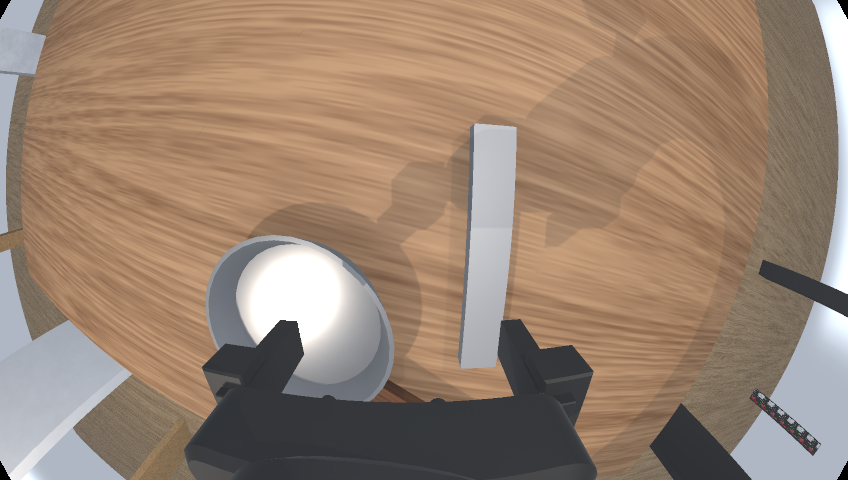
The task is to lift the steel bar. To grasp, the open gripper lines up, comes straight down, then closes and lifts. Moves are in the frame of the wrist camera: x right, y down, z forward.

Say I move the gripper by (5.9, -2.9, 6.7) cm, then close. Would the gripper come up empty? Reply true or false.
false

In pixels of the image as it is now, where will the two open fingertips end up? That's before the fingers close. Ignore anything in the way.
(414, 273) and (551, 268)

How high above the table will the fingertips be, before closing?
0.8 cm

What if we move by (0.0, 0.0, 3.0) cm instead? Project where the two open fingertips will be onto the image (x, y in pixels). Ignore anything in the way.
(318, 323) and (486, 322)

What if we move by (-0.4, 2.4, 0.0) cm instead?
(298, 377) and (488, 379)
